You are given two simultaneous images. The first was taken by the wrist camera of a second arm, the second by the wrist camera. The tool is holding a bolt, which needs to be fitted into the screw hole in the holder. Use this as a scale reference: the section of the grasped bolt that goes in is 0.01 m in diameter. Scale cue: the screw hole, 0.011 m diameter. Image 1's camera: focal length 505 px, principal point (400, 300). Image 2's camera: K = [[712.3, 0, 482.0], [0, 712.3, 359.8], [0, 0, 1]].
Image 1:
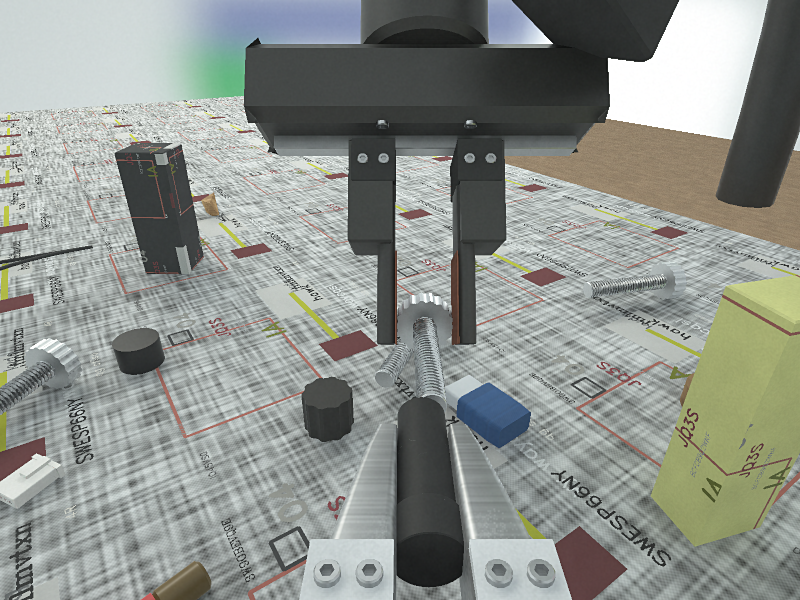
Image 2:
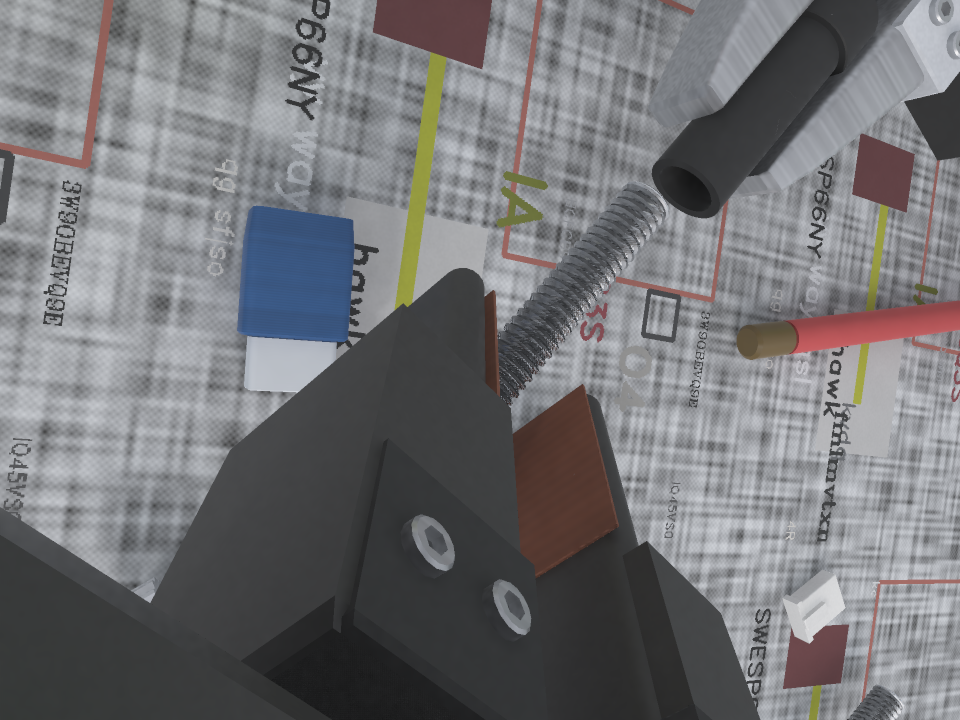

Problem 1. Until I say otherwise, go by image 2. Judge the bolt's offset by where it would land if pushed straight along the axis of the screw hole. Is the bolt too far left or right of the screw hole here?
left
